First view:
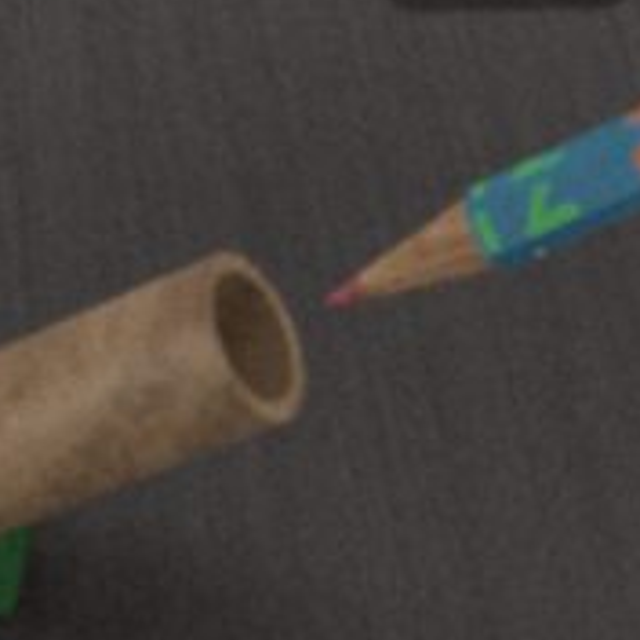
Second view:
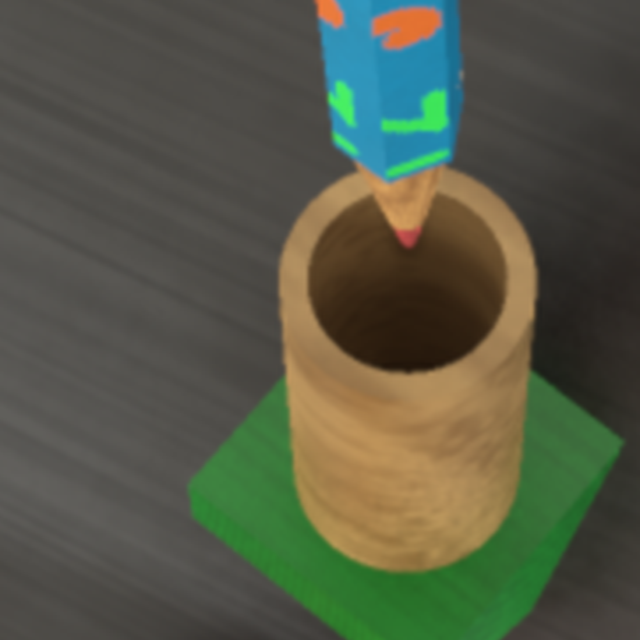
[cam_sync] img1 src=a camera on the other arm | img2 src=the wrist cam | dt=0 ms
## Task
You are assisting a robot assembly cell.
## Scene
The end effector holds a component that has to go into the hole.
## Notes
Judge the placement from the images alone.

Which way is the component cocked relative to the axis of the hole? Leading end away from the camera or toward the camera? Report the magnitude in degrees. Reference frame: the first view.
1.4 degrees toward
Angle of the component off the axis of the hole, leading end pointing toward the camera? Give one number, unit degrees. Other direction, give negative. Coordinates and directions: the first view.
1.4
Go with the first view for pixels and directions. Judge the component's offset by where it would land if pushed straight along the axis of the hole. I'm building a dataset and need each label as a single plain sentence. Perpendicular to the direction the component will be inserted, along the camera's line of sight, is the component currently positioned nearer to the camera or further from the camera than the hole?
It is positioned nearer to the camera.
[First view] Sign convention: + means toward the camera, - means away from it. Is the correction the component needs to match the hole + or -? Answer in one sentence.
The correction is -.
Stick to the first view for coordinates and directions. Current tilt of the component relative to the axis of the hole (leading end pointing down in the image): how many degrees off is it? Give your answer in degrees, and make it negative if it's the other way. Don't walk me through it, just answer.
1.8
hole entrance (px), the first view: (253, 336)
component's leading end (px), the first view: (327, 303)
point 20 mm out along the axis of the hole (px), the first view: (457, 251)
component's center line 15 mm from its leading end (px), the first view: (484, 231)
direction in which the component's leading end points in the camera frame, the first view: [-0.82, 0.35, 0.44]
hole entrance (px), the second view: (407, 279)
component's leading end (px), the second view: (408, 240)
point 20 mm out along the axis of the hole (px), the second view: (408, 135)
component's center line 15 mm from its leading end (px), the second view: (399, 124)
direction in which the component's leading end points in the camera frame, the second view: [0.01, 0.46, 0.89]
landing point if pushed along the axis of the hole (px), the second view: (408, 295)
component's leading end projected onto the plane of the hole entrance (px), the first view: (247, 336)
